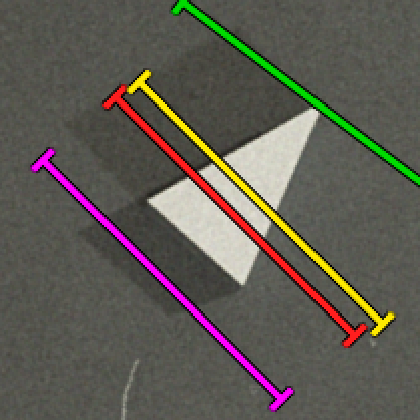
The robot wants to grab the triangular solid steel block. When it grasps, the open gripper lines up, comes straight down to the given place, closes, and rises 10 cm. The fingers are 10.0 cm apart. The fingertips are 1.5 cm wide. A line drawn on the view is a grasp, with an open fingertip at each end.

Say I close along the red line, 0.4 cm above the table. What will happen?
It's held firmly, and lifts cleanly.
